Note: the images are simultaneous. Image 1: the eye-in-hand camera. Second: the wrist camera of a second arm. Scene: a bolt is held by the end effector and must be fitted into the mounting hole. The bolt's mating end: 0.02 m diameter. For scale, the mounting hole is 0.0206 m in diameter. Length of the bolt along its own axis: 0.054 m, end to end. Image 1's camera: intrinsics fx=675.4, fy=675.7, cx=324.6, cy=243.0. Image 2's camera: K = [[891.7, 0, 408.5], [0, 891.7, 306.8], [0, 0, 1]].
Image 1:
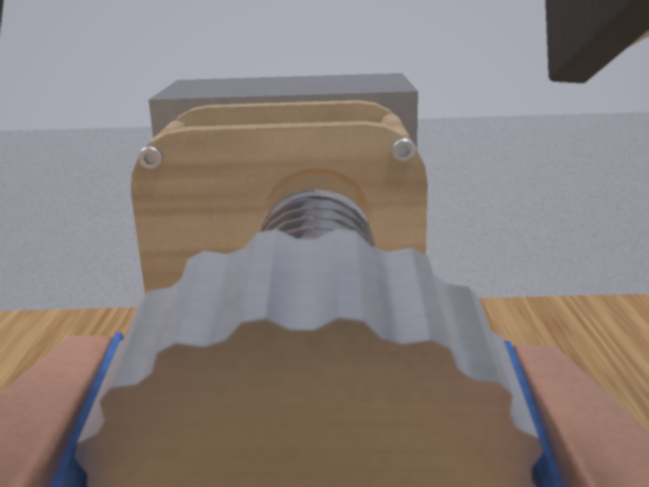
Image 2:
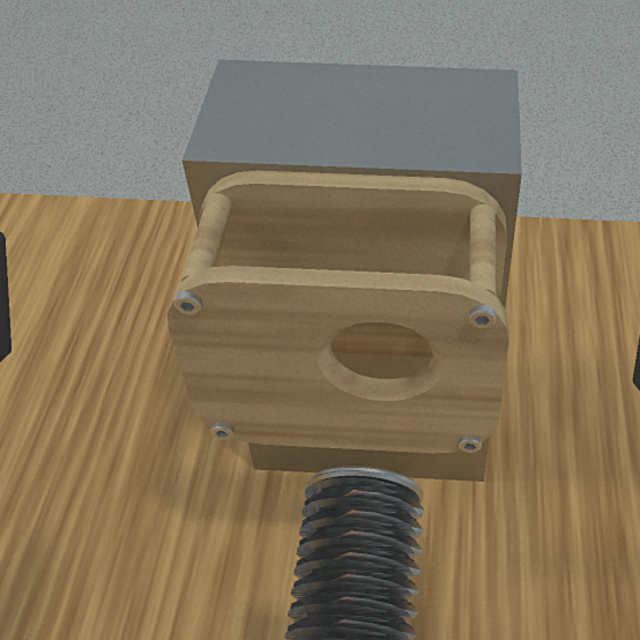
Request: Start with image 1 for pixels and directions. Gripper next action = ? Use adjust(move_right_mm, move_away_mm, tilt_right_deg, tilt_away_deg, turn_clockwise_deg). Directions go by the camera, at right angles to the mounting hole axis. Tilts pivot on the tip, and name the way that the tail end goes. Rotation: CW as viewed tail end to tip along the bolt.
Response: adjust(0.1, 8.4, 0, -9, 0)
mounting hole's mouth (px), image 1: (317, 221)
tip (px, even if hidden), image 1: (316, 238)
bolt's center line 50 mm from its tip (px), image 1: (310, 470)
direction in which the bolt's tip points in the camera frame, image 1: [0.00, -0.51, 0.86]
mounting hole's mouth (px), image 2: (380, 363)
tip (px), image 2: (365, 487)
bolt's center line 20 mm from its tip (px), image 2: (352, 612)
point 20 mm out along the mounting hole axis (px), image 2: (371, 450)
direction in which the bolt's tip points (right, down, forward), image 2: [0.07, -0.84, 0.54]
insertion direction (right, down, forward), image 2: [0.06, -0.74, 0.67]
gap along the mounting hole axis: 32.7 mm
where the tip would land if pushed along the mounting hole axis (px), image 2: (381, 335)
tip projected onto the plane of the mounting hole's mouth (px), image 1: (317, 185)
